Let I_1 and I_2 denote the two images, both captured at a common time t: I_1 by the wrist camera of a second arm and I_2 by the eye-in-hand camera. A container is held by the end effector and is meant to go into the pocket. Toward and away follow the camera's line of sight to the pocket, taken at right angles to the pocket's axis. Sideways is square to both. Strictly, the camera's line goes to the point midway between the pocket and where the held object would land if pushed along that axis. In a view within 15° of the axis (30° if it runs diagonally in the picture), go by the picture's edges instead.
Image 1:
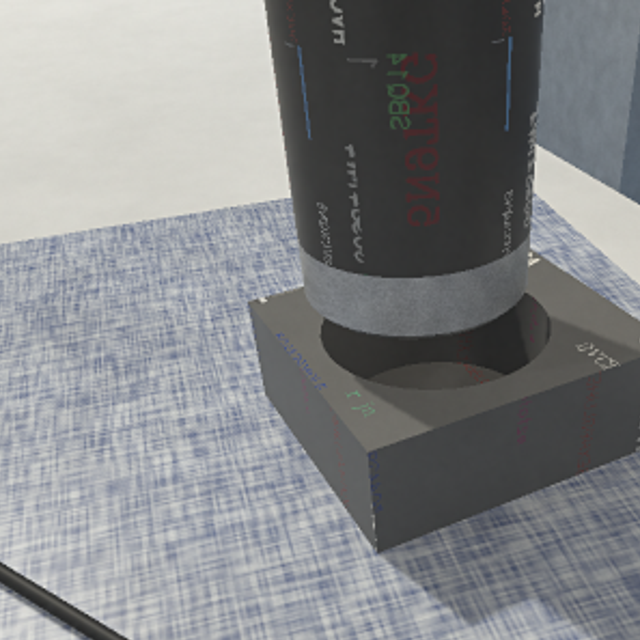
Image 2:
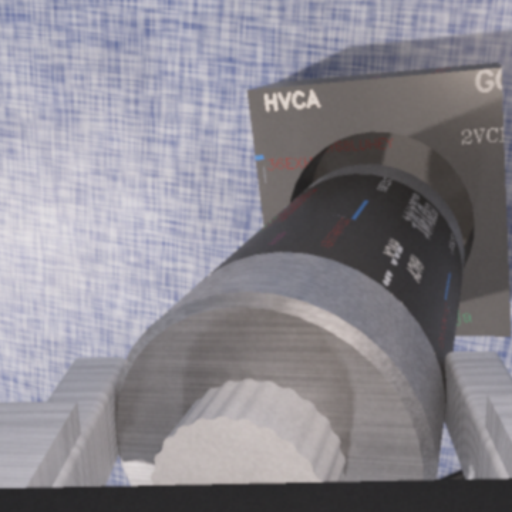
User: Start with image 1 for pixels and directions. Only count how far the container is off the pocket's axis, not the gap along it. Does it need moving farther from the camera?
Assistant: Yes.
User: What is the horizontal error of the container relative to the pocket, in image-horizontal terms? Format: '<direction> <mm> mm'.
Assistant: left 5.0 mm
